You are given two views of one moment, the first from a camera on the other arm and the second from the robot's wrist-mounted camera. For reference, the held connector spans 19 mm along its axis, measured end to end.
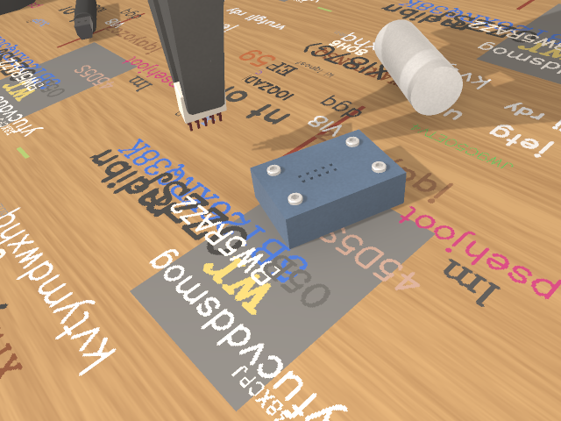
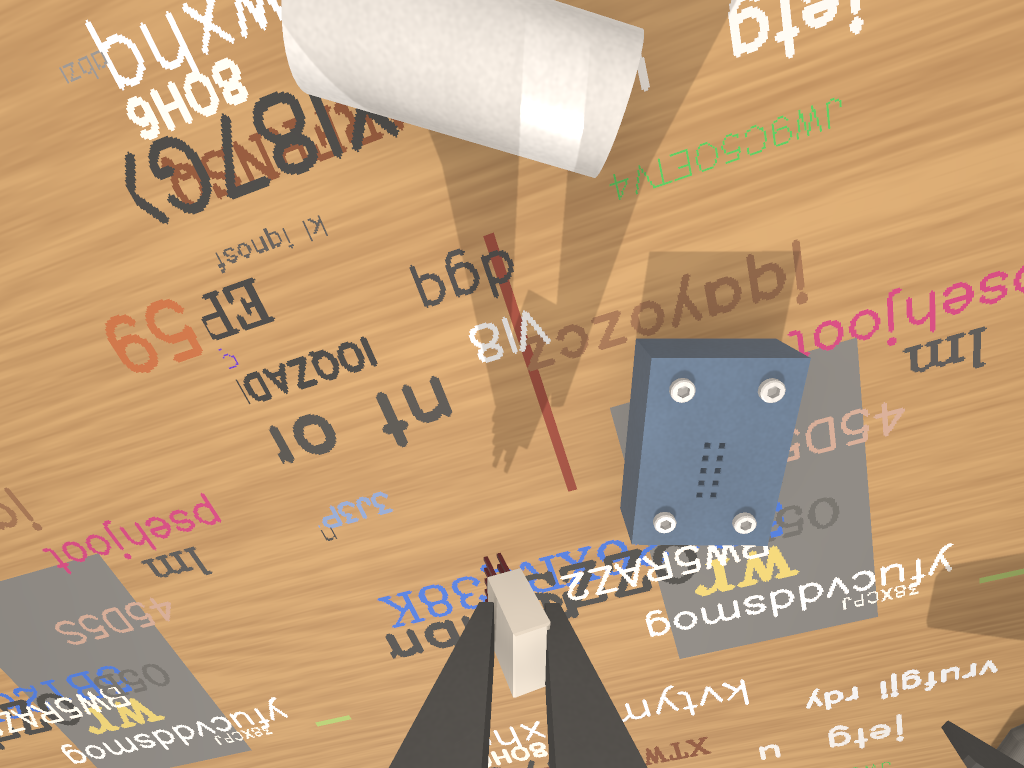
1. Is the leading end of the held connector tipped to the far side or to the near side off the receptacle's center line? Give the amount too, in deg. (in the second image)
near side, 6°
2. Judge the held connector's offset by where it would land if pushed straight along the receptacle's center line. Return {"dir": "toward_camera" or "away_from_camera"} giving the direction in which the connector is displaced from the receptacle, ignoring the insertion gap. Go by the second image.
{"dir": "away_from_camera"}
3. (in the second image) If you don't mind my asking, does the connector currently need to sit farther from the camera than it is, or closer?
closer
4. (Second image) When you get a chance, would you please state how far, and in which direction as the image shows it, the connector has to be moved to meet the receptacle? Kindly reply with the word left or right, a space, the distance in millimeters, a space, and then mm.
right 43.1 mm
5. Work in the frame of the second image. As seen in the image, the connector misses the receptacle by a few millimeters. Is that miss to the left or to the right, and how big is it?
To the left, 43.1 mm
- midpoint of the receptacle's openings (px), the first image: (317, 172)
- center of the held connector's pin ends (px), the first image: (204, 122)
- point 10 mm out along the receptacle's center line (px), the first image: (316, 144)
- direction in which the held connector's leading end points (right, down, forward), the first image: [-0.05, 0.45, 0.89]
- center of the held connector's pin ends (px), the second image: (492, 577)
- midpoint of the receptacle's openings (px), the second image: (710, 471)
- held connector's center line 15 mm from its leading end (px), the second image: (522, 641)
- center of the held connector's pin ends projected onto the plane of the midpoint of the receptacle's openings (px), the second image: (493, 564)
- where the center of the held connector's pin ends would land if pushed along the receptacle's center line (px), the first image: (206, 131)
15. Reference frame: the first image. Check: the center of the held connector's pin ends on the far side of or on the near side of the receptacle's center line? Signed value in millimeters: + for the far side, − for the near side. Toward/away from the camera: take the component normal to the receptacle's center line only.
31.2
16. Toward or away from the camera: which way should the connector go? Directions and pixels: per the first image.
Toward the camera
